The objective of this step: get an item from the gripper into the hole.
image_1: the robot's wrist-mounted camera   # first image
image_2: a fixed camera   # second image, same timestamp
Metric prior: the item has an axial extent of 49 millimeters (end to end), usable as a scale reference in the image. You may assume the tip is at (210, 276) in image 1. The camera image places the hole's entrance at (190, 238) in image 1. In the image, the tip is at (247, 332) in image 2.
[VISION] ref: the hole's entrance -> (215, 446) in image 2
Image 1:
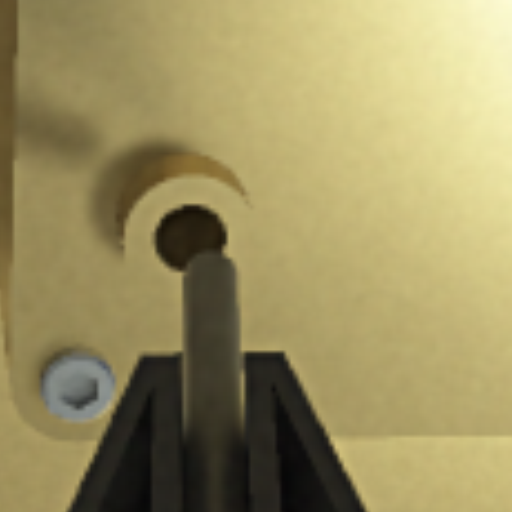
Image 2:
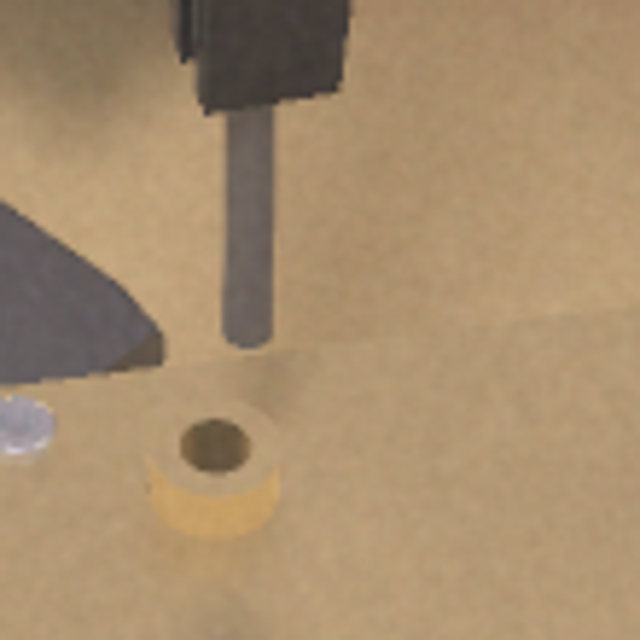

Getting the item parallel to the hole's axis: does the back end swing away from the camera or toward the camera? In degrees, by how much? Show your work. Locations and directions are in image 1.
If it were straight, the item would be seen about 24° from end-on
It's seen about 23° from end-on
Its back end leans 24 - 23 = 1° toward the camera, so its tip points away from the camera
=> 1 degree away

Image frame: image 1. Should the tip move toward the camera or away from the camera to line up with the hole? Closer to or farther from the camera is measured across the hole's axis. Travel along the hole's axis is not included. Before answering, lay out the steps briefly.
Image 1: tip at (210, 276), hole at (190, 238)
Image 2: tip at (247, 332), hole at (215, 446)
Let g be the gap along the axis, d the offset away from image 1's camera, and s the offset to the right in image 1
s ≈ 0.6 mm
In image 1 it looks 3.1 mm out along the axis: 0.39 g + 0.92 d = 3.1
In image 2 it looks 9.0 mm out along the axis: 0.67 g - 0.4 d - 0.63 s = 9.0
Solving: g = 12.8 mm, d = -2.0 mm
=> away

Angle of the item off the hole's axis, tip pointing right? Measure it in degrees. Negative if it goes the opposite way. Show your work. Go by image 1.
Tip at (210, 276)
30 mm back along its center line: (214, 461)
If it were straight, that would be at (271, 461)
The difference has a component of 54.3 px left
At about 15.83 px/mm, that's 54.3 / 15.83 = 3.4 mm
Its back end leans asin(3.4 / 30) = 7° that way, so its tip points right
=> +7
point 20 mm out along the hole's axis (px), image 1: (224, 344)
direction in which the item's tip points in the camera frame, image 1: [0.02, -0.31, 0.95]
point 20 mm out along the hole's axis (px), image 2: (224, 272)
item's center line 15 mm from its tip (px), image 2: (249, 182)
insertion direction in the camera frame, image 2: [-0.02, 0.62, 0.78]
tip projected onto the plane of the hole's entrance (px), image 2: (241, 442)
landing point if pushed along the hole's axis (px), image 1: (189, 213)

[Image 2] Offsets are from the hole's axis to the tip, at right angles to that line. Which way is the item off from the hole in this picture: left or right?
right
